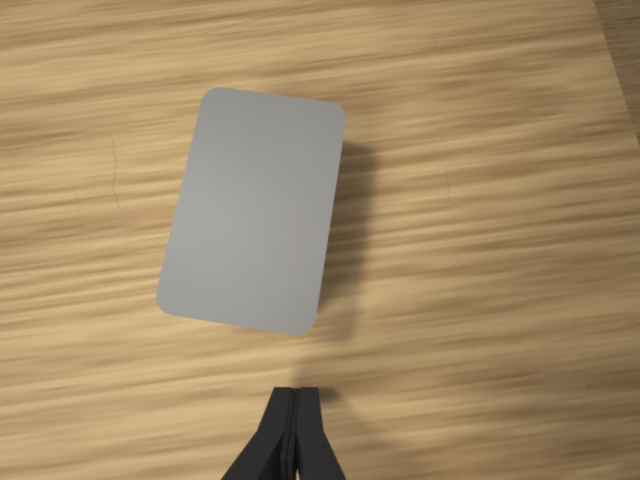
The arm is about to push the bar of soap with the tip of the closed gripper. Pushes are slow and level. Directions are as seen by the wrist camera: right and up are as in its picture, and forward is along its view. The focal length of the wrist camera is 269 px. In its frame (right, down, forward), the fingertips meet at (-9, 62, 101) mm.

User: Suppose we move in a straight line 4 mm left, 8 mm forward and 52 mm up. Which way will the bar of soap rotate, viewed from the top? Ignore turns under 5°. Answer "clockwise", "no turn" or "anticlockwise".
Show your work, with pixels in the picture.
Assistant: The push goes from (296, 404) to (288, 263).
In the picture, it goes mostly up.
The center of mass is at (262, 211). Projected to the push's height, it's at (265, 214).
The push's line passes right of the center of mass.
Pushing up, right of the center of mass, turns it counterclockwise.
Answer: anticlockwise

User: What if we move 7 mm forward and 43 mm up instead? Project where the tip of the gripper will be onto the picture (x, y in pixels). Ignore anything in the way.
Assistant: (297, 286)
